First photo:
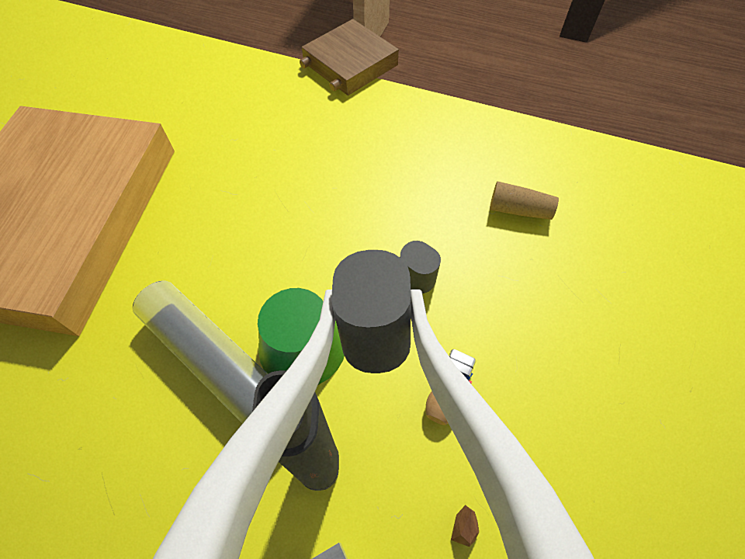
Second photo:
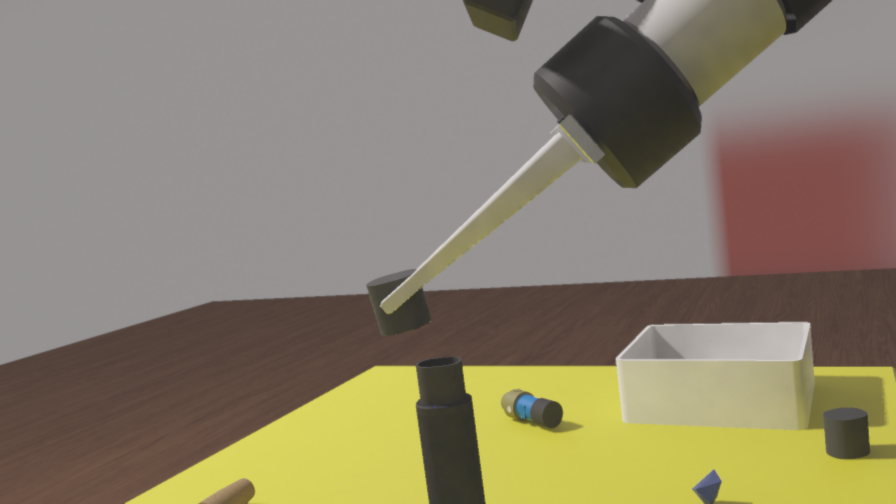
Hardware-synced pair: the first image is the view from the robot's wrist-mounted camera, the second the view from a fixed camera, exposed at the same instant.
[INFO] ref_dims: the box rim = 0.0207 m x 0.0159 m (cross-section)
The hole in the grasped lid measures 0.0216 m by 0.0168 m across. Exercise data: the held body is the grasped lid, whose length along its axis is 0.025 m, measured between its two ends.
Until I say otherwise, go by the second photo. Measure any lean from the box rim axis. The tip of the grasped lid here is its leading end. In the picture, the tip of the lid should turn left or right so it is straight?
left

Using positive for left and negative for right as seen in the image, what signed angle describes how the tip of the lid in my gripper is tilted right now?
-9°

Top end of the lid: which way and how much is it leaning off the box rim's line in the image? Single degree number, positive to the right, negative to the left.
-9°

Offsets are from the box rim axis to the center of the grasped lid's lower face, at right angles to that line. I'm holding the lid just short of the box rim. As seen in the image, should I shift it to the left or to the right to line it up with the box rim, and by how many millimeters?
To the right, 12 mm

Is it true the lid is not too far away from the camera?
No

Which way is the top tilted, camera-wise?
Toward the camera.
